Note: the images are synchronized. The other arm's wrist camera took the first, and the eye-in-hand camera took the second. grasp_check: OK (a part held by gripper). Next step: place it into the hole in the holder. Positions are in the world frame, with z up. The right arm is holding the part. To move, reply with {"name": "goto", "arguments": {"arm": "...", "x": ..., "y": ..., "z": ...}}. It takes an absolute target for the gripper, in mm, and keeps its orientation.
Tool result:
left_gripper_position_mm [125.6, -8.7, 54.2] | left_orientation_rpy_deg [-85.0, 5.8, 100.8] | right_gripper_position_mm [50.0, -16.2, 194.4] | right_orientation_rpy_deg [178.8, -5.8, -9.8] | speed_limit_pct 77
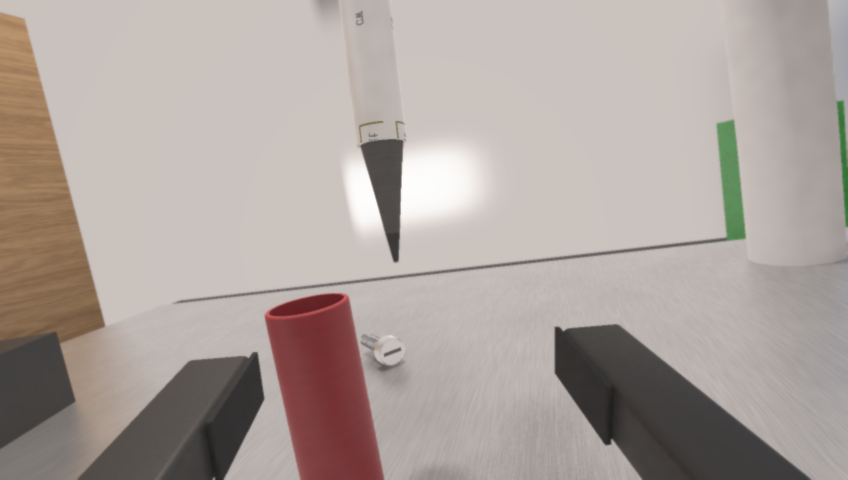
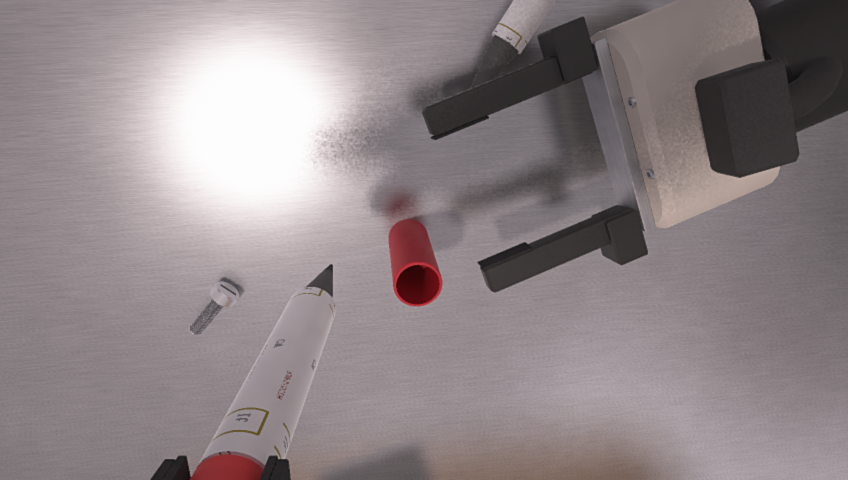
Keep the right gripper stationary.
{"name": "goto", "arguments": {"arm": "right", "x": 50.0, "y": -16.2, "z": 194.4}}
